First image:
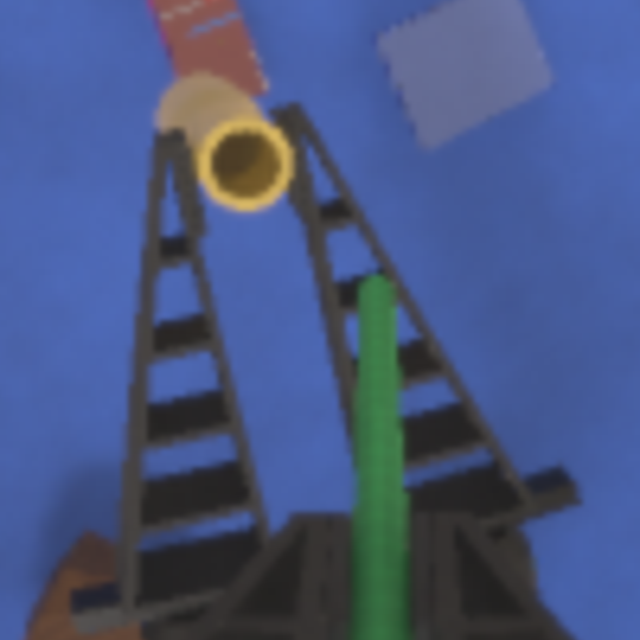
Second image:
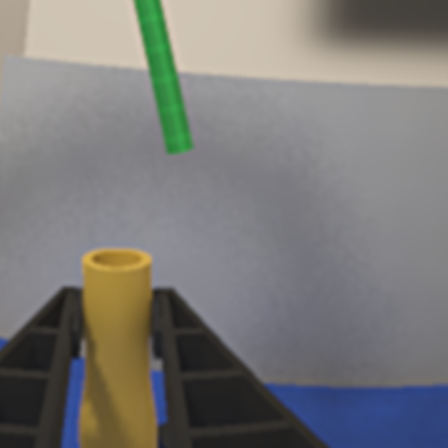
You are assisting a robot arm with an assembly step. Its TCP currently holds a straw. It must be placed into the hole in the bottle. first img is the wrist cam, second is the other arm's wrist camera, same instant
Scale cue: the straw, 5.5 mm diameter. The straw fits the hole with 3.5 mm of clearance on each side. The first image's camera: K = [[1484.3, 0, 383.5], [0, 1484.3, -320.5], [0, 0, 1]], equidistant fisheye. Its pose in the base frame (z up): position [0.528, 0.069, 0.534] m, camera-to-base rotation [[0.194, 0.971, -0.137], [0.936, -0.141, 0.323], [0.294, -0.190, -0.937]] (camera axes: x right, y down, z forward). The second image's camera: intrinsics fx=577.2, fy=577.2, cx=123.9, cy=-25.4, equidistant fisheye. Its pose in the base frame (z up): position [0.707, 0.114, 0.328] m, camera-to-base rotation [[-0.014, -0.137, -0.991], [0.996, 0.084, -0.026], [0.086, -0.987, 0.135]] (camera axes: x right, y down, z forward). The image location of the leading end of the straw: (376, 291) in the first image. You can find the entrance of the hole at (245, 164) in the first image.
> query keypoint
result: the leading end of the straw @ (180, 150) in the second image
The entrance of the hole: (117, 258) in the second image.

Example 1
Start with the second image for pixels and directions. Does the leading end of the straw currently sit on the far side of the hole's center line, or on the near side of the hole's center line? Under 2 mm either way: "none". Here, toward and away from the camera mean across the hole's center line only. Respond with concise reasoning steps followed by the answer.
Tip at (180, 150), hole at (117, 258)
Gap along the axis ≈ 30.1 mm
Pushed straight in, it lands at (178, 289)
Its miss has a component of 30.3 px to the near side
Scale that way ≈ 1.51 px/mm
Offset = 30.3 / 1.51 = 20.1 mm
=> near side
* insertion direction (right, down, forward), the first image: [-0.21, 0.20, 0.96]
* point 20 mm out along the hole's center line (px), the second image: (116, 179)
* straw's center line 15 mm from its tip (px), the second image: (164, 78)
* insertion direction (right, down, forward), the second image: [0.00, 0.99, -0.16]
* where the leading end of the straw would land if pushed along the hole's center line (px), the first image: (342, 257)
